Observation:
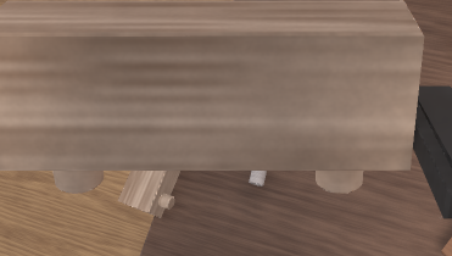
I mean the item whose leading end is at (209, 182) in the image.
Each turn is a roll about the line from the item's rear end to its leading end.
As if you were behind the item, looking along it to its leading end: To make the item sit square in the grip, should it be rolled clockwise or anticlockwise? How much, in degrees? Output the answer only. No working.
2° anticlockwise
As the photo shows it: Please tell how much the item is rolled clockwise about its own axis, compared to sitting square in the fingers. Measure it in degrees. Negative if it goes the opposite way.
2
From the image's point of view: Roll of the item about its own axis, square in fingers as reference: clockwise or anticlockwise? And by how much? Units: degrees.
2° clockwise
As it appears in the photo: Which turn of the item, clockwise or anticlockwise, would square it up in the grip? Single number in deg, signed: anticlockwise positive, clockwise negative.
2
